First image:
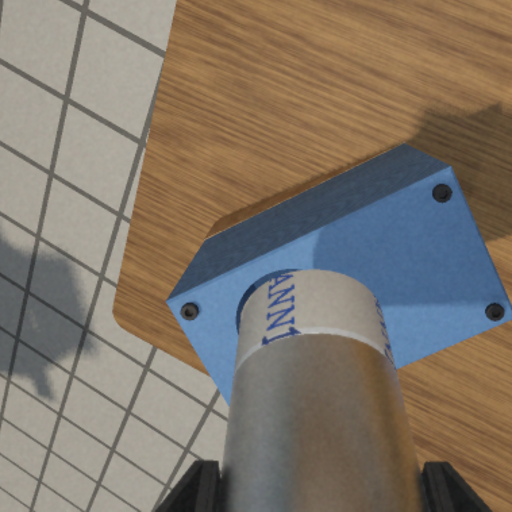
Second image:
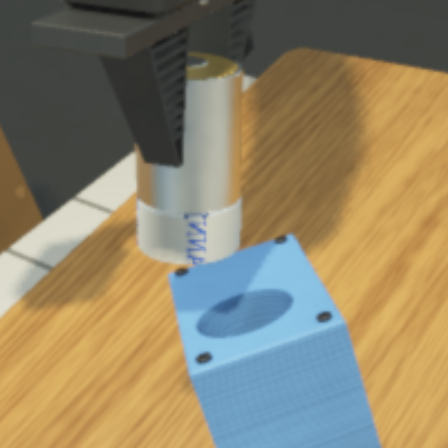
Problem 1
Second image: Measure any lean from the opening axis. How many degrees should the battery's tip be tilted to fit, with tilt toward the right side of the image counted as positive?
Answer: 16°
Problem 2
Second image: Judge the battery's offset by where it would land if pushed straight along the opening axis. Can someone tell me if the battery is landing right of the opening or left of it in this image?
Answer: It's landing left of it.
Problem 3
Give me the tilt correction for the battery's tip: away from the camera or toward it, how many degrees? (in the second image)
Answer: Toward the camera, 7°
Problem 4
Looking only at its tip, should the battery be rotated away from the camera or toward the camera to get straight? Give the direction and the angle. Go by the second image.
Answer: Toward the camera, 7°
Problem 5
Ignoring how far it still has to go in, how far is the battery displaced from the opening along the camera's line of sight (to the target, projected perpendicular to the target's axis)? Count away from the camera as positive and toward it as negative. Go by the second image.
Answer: +10.4 mm
